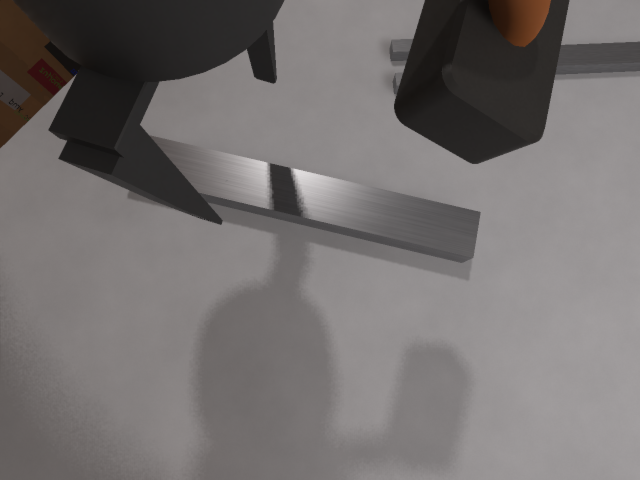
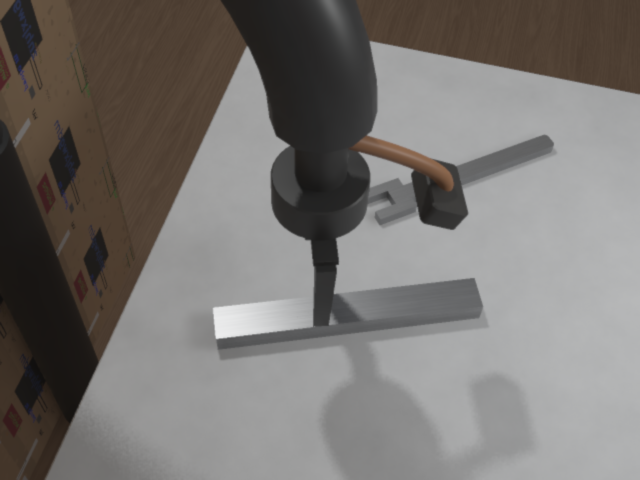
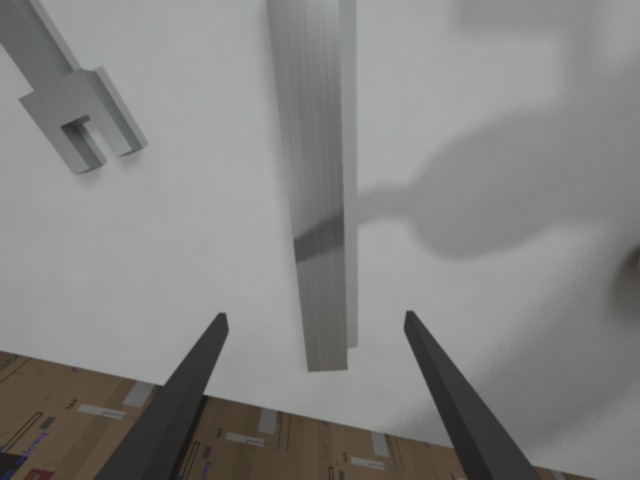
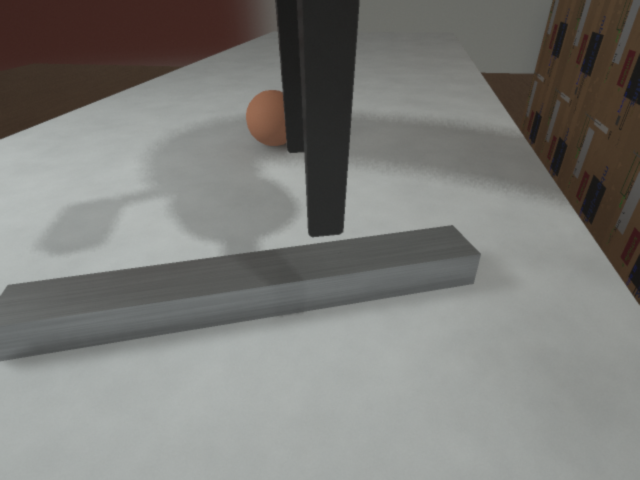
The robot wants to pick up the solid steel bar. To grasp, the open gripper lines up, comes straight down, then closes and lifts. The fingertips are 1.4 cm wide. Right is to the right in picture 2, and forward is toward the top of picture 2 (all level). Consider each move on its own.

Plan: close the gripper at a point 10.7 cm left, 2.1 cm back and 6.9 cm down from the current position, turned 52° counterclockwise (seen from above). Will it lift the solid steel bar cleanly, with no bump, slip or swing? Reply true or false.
false

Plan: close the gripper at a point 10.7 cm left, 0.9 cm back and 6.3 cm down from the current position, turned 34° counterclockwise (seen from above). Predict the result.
It slips out as the fingers close.
